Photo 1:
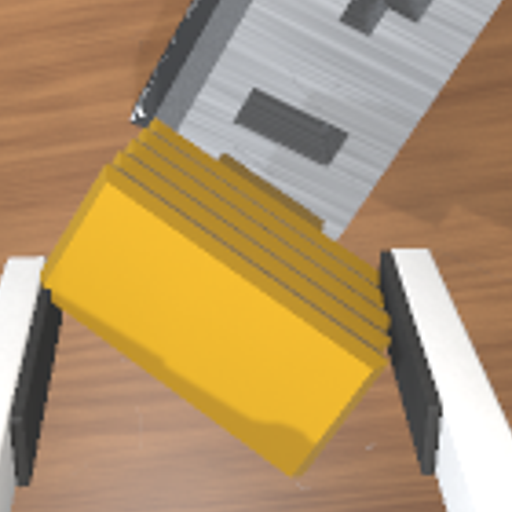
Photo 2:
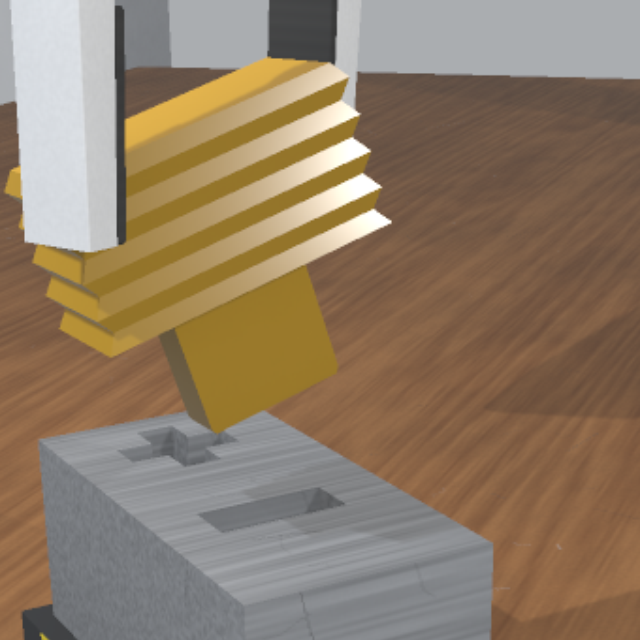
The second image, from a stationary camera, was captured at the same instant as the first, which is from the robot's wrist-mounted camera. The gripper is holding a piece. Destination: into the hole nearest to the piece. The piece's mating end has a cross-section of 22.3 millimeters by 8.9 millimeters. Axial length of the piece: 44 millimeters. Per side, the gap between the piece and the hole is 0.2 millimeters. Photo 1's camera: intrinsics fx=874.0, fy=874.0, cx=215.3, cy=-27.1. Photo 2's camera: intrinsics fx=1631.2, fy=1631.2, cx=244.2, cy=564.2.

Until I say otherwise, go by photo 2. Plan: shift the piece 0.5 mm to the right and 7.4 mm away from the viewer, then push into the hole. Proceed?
Not yet. Tilt the piece's back end 16° to the right and 4° away from the viewer, pivoting on its tip. Then make that move, and push it straight in.
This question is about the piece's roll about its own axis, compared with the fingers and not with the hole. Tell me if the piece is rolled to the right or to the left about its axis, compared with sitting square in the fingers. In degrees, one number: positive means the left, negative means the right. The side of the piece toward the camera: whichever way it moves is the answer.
32
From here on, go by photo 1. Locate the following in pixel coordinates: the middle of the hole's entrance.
[291, 128]
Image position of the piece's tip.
[262, 203]
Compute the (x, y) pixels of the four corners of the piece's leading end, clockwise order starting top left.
[226, 153], [322, 219], [298, 253], [203, 188]
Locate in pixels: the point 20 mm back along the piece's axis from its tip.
[238, 250]
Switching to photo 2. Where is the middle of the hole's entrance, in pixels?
[271, 509]
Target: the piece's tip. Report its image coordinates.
[265, 397]
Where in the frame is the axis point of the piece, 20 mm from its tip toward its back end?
[223, 276]
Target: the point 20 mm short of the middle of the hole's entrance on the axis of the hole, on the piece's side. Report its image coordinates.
[268, 390]
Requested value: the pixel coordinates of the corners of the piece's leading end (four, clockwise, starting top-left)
[194, 421], [311, 362], [336, 373], [216, 434]
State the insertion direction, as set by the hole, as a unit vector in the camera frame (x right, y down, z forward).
[0.03, 0.91, 0.41]
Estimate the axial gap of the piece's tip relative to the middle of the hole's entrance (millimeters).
21.4
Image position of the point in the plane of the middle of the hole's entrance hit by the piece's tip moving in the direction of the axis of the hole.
[268, 527]
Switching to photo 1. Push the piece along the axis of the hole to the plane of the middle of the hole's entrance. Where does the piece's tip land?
[260, 143]
